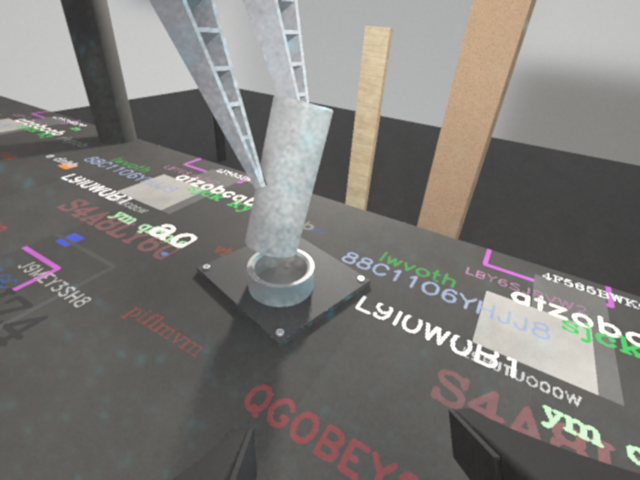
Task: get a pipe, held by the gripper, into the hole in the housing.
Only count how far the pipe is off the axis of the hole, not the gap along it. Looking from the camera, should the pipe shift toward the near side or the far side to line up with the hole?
Near side

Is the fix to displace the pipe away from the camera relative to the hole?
No

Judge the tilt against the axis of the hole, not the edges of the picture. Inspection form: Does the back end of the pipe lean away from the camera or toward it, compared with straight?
The back end leans 11° away from the camera.

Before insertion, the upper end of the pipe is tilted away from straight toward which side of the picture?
Right

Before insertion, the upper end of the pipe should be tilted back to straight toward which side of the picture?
Left

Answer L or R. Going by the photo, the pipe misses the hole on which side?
L
